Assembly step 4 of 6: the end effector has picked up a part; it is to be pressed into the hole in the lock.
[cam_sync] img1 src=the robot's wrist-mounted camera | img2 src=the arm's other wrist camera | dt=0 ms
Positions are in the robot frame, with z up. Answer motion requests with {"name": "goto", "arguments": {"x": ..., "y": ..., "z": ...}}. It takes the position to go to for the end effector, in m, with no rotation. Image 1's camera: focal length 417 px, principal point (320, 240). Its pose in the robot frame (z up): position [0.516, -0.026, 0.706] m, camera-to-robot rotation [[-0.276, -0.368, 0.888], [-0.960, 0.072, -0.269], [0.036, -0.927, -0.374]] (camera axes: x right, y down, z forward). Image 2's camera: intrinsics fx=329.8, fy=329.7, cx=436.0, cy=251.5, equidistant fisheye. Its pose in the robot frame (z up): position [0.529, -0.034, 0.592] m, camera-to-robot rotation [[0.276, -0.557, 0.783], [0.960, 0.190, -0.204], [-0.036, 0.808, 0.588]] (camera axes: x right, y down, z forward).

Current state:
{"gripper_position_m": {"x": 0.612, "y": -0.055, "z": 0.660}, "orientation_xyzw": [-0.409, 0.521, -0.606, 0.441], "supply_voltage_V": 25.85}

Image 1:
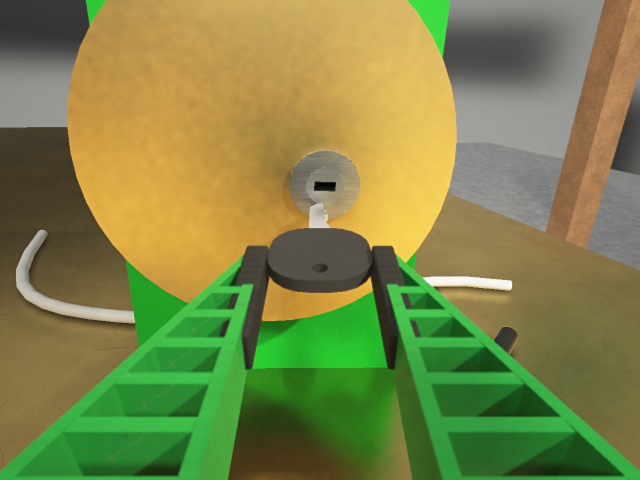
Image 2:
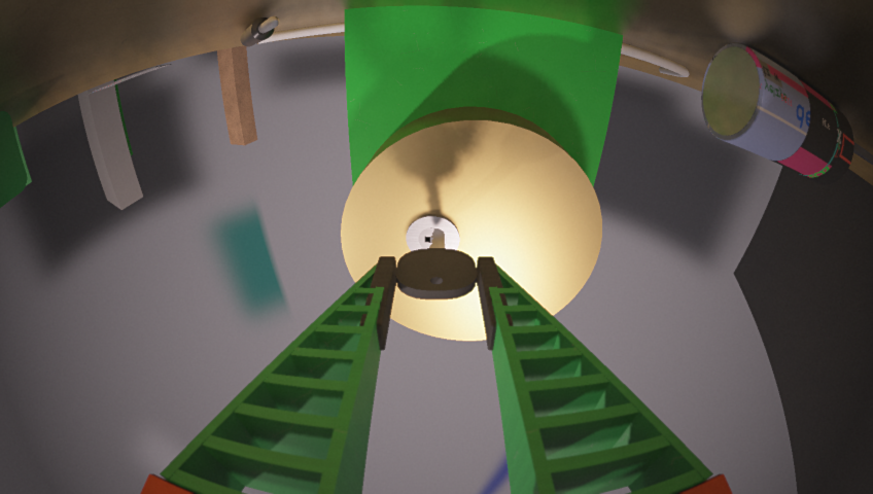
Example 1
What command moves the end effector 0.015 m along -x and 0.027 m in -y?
{"name": "goto", "arguments": {"x": 0.597, "y": -0.082, "z": 0.660}}
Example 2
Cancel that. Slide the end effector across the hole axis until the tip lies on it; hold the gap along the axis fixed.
{"name": "goto", "arguments": {"x": 0.612, "y": -0.057, "z": 0.666}}
